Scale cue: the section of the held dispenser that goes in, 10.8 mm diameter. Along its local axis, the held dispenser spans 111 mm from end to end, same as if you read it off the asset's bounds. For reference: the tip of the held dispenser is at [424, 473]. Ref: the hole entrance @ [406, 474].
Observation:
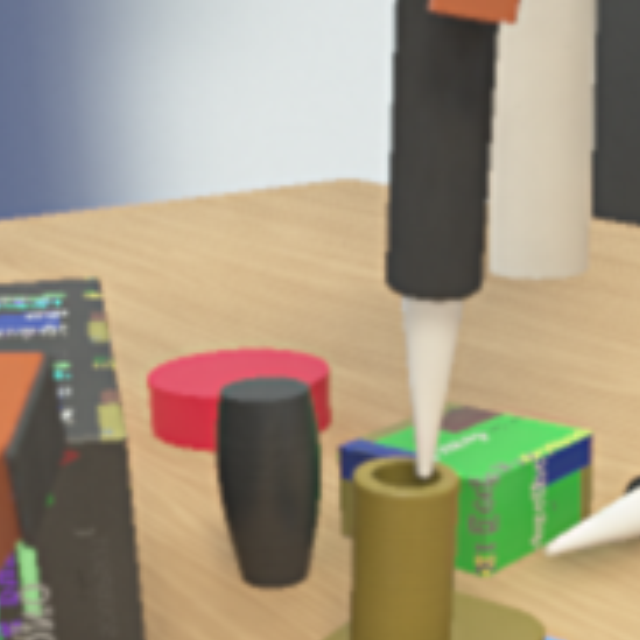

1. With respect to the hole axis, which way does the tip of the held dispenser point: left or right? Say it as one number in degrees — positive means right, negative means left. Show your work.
Tip at [424, 473]
50 mm back along its center line: [438, 187]
If it were straight, that would be at [437, 184]
The difference has a component of 0.8 px right
At about 6.26 px/mm, that's 0.8 / 6.26 = 0.1 mm
Its back end leans asin(0.1 / 50) = 0° that way
So: 0
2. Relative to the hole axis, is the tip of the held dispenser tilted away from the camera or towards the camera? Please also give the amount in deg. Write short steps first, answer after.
If it were straight, the held dispenser would be seen about 69° from end-on
It's seen about 66° from end-on
Its back end leans 69 - 66 = 3° towards the camera, so its tip points away from the camera
So: away, 3°
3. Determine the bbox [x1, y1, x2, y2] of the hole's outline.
[371, 462, 442, 488]
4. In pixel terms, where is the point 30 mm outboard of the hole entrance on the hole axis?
[413, 307]
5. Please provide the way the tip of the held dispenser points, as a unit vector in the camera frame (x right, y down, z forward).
[-0.03, 0.91, 0.40]
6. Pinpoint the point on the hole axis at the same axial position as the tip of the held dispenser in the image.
[407, 469]
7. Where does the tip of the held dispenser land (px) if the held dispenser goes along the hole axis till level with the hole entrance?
[424, 479]
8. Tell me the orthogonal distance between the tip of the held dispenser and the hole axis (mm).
3.6 mm
